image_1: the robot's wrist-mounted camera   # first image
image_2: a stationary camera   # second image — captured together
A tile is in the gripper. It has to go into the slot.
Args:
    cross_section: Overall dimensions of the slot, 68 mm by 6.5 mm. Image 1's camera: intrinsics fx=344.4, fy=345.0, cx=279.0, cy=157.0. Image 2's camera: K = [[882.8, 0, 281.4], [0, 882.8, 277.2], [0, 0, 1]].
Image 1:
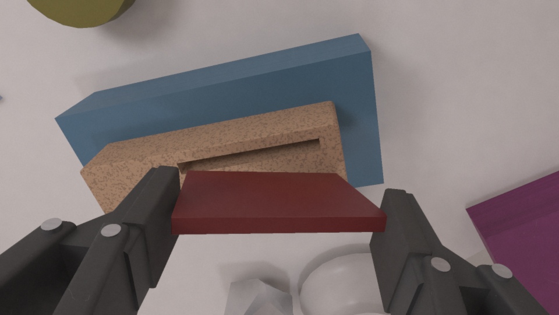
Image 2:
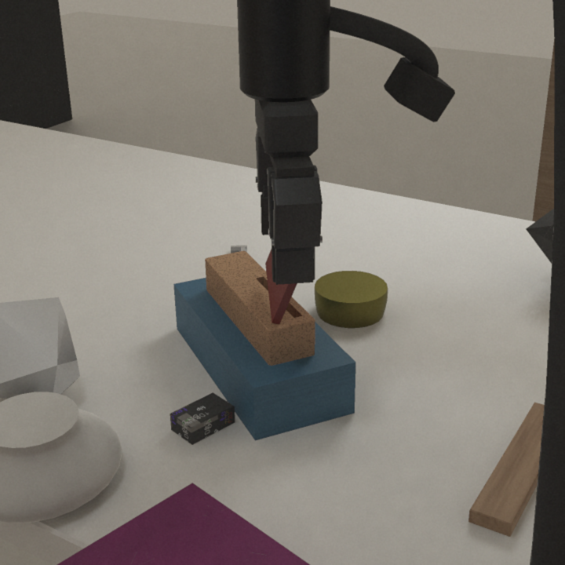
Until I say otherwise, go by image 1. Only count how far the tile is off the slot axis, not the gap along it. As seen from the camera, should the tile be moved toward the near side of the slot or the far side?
near

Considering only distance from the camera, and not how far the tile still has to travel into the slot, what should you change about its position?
Move it closer to the camera

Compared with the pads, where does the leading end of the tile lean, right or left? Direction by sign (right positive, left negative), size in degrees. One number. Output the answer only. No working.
-11

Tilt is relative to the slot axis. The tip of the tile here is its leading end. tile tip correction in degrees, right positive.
9

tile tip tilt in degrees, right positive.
-9

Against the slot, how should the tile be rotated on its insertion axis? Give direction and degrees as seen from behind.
Anticlockwise 18°

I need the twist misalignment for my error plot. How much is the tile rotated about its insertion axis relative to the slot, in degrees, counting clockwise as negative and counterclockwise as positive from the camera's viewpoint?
-18°

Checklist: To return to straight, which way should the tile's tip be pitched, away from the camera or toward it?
The tip should be pitched 20° toward the camera.

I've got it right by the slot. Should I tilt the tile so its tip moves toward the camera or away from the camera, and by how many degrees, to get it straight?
Tip toward the camera, 20°
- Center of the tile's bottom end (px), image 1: (264, 177)
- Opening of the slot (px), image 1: (247, 157)
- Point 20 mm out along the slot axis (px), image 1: (240, 181)
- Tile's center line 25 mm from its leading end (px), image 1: (272, 195)
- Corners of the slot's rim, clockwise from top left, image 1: (176, 163), (319, 138), (321, 150), (181, 174)
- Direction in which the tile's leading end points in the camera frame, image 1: [-0.16, -0.22, 0.96]
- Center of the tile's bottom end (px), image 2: (272, 293)
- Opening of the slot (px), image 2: (278, 296)
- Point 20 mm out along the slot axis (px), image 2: (277, 270)
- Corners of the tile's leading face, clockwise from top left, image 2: (265, 263), (272, 265), (279, 324), (271, 323)
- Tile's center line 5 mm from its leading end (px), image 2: (274, 287)
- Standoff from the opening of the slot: 8 mm
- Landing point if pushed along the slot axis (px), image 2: (272, 302)
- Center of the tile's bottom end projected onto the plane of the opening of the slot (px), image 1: (266, 168)
